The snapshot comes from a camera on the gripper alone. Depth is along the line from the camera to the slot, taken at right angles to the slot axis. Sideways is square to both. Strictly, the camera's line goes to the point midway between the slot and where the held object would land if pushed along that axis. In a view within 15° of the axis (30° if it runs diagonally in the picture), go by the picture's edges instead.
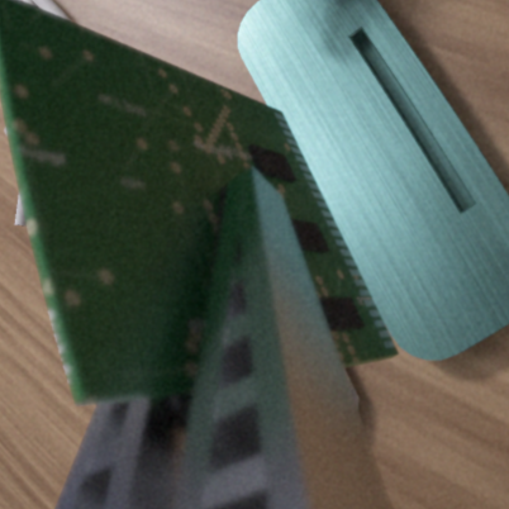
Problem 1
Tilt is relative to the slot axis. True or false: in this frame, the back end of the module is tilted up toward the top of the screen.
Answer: False
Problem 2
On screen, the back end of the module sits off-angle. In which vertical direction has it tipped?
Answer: Down
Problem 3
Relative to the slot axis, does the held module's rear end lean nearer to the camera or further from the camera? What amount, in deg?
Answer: 5 degrees further
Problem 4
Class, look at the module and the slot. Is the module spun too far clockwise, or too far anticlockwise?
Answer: clockwise
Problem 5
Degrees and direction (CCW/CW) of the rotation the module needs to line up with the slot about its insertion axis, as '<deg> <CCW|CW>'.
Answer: 2 CCW
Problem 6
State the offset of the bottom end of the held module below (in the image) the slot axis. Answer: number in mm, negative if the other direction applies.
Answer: 28
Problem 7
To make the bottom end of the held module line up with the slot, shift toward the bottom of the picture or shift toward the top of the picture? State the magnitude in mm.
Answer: 28 mm up
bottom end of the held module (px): (334, 226)
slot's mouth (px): (409, 114)
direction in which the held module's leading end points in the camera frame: [0.57, 0.22, 0.80]
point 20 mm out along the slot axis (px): (382, 91)
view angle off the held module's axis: 29 degrees
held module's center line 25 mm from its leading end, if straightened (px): (268, 210)
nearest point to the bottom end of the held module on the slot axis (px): (350, 64)
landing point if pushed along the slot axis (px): (397, 242)
